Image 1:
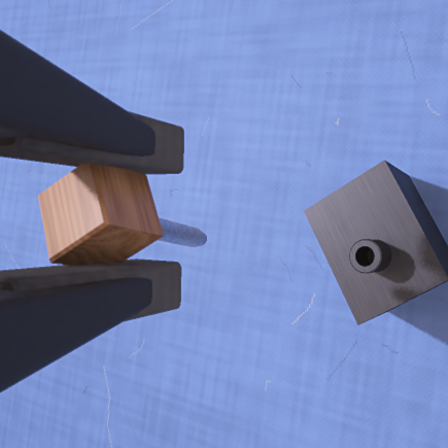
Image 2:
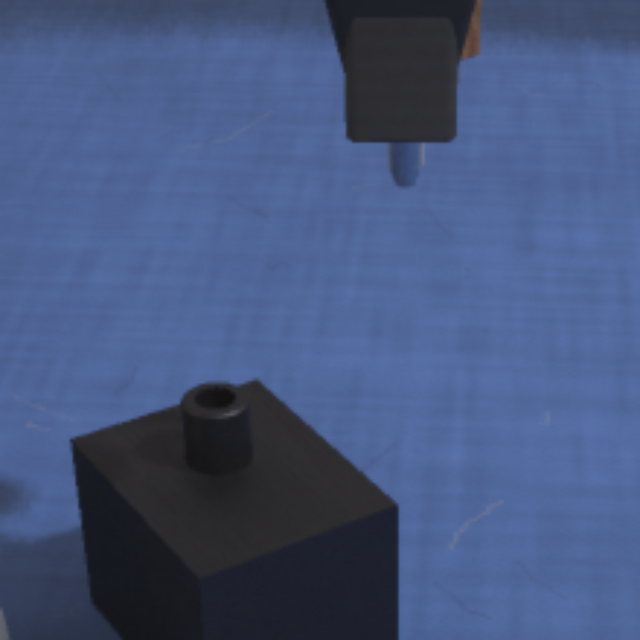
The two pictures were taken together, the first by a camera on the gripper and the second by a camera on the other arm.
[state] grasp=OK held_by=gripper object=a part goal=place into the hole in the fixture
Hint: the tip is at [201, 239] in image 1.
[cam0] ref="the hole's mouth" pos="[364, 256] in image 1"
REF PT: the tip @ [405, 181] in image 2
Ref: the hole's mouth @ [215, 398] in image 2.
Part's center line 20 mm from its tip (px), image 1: [129, 222]
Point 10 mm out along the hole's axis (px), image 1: [351, 256]
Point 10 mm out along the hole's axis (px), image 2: [210, 338]
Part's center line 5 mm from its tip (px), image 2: [405, 149]
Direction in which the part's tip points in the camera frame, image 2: [-0.04, 0.73, 0.68]
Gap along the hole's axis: 35 mm
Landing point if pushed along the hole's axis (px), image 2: [405, 405]
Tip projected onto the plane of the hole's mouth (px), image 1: [281, 241]
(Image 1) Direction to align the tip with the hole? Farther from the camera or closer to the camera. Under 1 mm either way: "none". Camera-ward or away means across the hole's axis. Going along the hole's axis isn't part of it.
Closer
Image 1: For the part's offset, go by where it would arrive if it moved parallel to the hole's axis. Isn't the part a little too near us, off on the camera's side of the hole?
No
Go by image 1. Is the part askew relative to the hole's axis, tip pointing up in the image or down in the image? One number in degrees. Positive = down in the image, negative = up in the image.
+8
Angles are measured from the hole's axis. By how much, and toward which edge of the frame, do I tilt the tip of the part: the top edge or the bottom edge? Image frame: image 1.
8° toward the top edge
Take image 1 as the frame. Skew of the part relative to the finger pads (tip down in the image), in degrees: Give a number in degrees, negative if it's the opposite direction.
+11
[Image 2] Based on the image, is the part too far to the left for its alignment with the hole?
No
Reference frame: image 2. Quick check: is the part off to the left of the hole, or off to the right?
It's off to the right.
